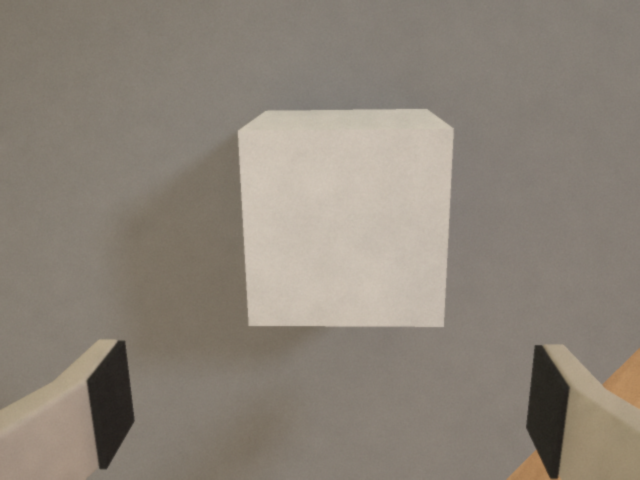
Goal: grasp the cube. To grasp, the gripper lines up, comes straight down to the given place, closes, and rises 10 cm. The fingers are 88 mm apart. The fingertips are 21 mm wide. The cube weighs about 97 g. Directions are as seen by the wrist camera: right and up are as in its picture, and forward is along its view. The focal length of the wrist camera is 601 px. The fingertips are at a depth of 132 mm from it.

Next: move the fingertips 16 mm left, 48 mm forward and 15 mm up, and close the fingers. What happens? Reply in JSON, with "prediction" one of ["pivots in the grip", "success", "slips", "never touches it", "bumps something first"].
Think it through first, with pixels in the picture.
Open fingertips: (126, 293) and (418, 295)
Their height above the table: 15 mm
Way in: a finger hits the cube at (434, 325).
Answer: {"prediction": "bumps something first"}

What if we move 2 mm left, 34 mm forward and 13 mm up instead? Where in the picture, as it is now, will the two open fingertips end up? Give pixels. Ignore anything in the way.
(163, 307) and (480, 309)

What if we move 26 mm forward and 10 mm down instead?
(160, 394) and (495, 399)

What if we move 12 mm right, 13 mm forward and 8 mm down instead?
(195, 399) and (559, 405)

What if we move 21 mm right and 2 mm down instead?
(223, 388) and (625, 394)
